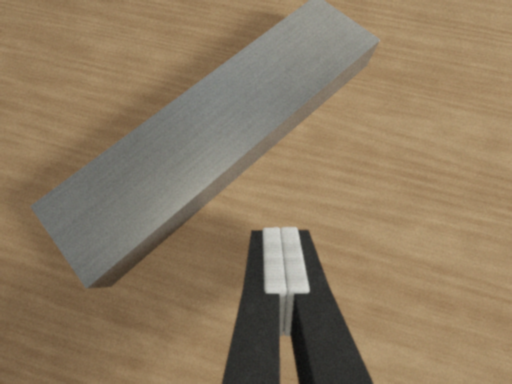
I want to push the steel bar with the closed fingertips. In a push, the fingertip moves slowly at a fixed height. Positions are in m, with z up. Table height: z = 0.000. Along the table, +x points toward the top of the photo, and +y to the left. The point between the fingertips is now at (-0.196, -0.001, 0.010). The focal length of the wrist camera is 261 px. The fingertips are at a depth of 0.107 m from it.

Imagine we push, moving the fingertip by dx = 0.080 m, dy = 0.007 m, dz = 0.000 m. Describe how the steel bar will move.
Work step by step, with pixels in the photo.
The push goes from (279, 251) to (261, 90).
In the photo, it goes mostly up.
The center of mass is at (225, 124).
The push's line passes right of the center of mass.
Pushing up, right of the center of mass, turns it counterclockwise.
Answer: It slides, and turns counterclockwise by about 20° (seen from above).
